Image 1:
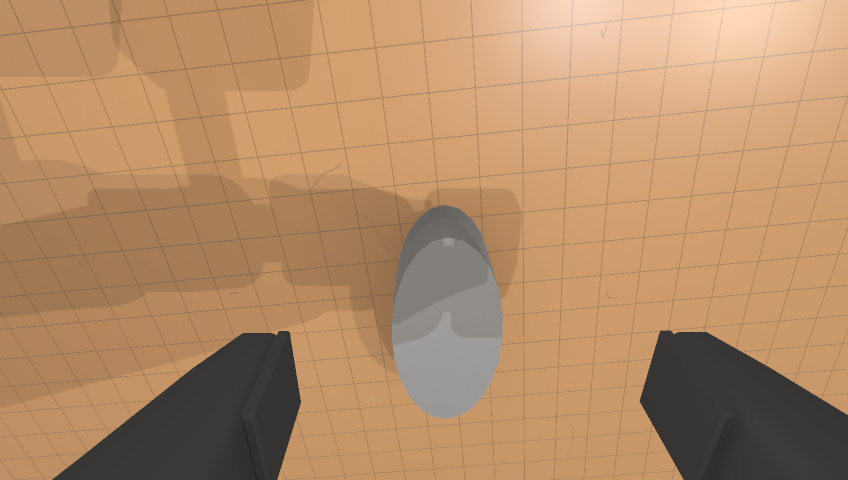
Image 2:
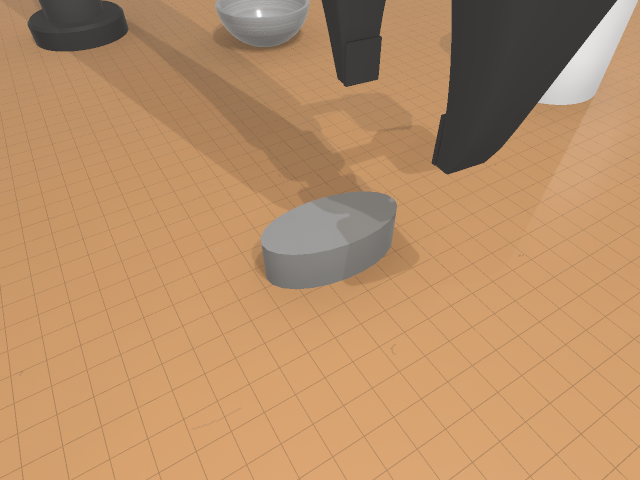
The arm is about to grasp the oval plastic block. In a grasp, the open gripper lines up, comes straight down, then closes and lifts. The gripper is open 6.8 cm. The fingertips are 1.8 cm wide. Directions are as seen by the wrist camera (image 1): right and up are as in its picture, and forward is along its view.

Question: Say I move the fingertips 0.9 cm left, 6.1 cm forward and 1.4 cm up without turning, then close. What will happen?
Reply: It's held firmly, and lifts cleanly.

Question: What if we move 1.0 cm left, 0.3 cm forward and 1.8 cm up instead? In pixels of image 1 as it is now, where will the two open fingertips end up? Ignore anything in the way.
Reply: [252, 272] and [592, 271]

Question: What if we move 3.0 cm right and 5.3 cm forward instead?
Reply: [441, 319] and [659, 318]

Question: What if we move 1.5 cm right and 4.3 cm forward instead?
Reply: [389, 325] and [625, 324]
